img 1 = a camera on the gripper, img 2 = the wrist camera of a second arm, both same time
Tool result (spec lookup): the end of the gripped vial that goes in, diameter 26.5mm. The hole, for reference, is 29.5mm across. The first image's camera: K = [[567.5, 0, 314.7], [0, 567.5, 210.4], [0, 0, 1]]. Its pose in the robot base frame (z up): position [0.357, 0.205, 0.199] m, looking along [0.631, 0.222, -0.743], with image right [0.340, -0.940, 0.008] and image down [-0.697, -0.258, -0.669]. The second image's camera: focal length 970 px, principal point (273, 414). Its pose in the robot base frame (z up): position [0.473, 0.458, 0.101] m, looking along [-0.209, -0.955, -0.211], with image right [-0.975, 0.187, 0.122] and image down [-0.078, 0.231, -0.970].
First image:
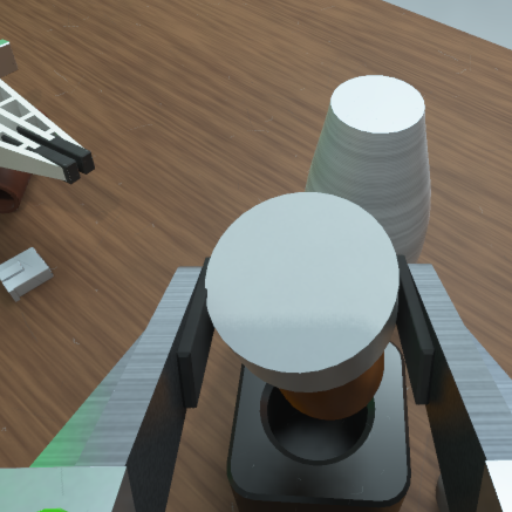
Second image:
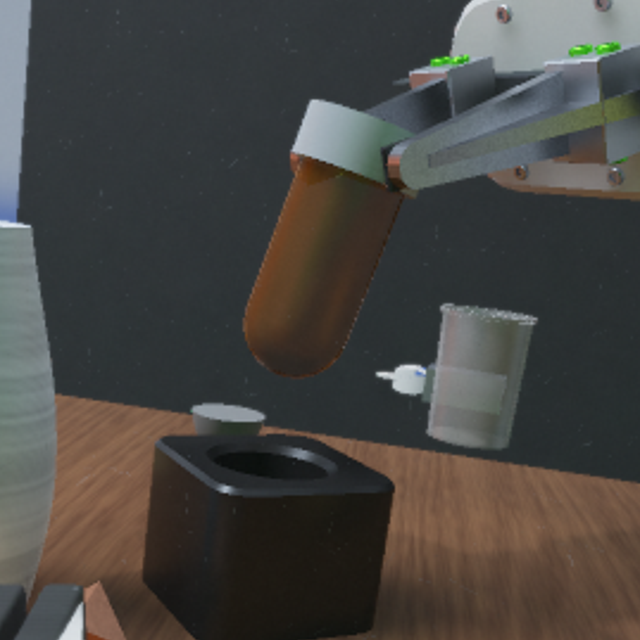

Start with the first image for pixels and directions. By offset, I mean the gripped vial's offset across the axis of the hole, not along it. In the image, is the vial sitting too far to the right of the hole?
Yes
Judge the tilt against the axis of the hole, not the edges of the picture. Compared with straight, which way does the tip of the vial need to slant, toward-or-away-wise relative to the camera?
Toward the camera
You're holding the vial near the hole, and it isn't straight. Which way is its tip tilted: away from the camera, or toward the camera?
away
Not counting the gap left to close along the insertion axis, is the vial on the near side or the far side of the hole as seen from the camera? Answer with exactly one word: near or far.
near
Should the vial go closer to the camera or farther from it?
Farther
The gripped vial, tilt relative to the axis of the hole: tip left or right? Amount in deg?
Right, 6°
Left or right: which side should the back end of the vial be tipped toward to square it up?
Right
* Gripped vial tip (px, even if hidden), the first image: (333, 375)
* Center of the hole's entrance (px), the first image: (317, 405)
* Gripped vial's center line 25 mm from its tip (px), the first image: (324, 346)
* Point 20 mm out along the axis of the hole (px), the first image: (318, 374)
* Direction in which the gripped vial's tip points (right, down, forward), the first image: [0.11, 0.50, 0.86]
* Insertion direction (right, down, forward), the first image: [-0.01, 0.67, 0.74]
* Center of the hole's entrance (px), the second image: (272, 460)
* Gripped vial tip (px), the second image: (278, 373)
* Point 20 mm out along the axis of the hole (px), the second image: (281, 383)
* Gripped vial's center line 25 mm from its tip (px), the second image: (314, 279)
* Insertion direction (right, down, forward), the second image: [-0.12, 0.97, 0.21]
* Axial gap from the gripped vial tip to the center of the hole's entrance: 21.7 mm
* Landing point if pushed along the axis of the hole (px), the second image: (268, 455)
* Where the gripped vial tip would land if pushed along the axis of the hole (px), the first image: (331, 409)
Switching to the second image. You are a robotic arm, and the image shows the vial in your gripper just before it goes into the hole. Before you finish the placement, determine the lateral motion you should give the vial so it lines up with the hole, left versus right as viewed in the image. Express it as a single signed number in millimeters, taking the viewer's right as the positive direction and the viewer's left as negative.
+1.1 mm
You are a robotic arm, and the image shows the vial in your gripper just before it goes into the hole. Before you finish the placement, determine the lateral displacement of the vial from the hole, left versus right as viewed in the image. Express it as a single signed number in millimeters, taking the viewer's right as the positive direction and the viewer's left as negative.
-1.1 mm
